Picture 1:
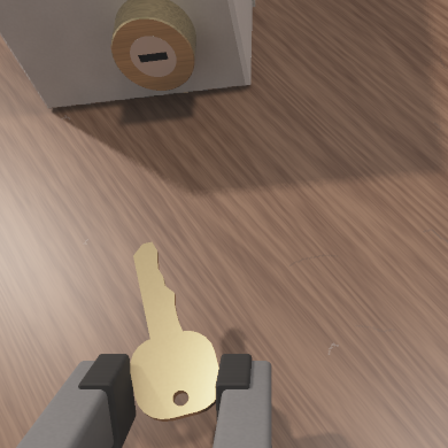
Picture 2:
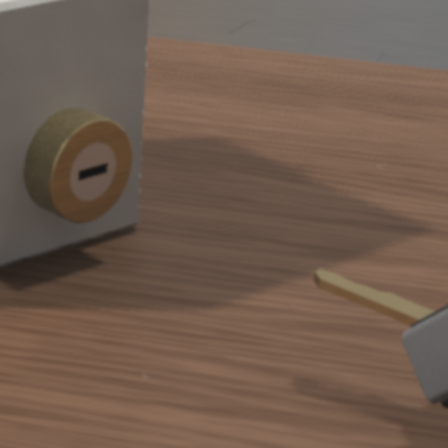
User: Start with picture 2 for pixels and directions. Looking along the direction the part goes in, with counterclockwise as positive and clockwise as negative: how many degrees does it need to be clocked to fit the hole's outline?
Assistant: 8°
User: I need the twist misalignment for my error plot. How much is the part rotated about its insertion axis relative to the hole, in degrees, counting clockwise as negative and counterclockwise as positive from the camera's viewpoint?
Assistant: -8°
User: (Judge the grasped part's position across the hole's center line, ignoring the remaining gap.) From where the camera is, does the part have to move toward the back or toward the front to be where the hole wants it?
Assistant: front
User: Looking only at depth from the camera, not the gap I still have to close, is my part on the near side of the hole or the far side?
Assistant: It's on the far side.
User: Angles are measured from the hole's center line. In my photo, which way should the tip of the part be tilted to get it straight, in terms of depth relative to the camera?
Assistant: Away from the camera
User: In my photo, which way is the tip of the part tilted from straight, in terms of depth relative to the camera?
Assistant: Toward the camera
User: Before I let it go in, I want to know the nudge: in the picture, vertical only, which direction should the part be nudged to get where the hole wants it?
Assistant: Up
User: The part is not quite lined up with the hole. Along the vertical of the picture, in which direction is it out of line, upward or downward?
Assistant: Downward
